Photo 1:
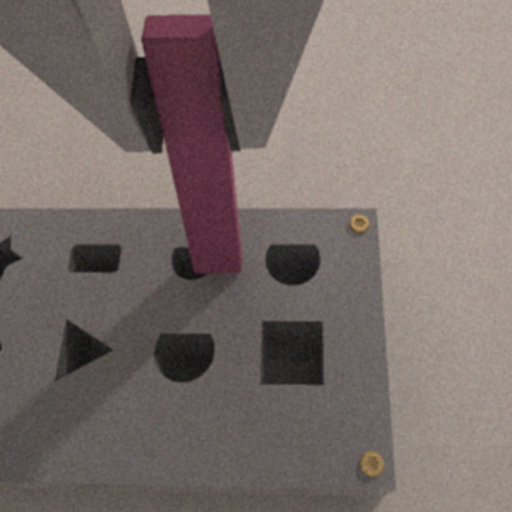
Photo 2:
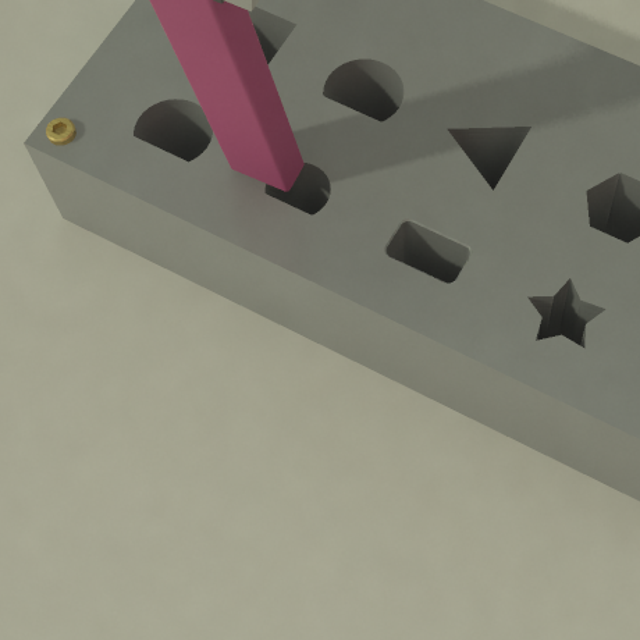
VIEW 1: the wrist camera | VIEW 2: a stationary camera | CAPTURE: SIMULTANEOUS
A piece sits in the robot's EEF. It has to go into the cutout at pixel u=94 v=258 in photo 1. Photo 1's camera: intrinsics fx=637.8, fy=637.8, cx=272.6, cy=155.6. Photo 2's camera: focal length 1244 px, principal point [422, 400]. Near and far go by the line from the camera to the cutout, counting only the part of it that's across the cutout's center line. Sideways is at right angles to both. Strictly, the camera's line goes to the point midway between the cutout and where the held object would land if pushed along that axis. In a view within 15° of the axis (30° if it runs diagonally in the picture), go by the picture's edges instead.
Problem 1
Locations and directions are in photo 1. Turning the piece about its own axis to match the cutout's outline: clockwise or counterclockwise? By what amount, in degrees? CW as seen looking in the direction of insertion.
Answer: clockwise, 2 degrees

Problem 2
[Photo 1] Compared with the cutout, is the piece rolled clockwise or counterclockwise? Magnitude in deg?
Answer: counterclockwise, 2 degrees
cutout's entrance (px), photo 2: [428, 250]
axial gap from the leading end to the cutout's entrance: 1 mm
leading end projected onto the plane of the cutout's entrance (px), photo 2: [268, 168]
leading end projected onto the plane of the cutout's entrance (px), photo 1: [218, 263]
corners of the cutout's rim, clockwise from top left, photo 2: [404, 217], [473, 249], [452, 284], [383, 252]
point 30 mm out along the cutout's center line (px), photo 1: [60, 213]
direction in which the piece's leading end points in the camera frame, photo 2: [0.09, 0.31, 0.95]

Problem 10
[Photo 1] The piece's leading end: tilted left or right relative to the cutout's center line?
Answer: left

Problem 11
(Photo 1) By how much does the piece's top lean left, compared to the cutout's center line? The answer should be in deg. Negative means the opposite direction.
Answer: -5
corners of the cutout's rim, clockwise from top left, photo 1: [72, 244], [121, 244], [117, 272], [66, 272]
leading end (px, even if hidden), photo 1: [218, 262]
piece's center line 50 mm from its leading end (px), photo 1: [201, 157]

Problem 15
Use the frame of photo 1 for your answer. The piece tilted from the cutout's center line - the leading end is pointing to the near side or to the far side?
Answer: near side

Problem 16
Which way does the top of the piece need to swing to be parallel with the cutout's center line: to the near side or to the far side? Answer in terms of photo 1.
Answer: near side
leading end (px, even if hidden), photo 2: [267, 166]

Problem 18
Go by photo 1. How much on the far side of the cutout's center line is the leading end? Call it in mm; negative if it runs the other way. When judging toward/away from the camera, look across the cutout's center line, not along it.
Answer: -21
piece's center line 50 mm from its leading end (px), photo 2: [202, 14]
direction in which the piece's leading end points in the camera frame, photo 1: [0.01, 0.61, 0.79]
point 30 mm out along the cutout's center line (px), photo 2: [427, 162]

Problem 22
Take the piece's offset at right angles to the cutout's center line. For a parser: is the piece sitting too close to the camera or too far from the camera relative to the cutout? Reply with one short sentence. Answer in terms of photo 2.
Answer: It is too far from the camera.
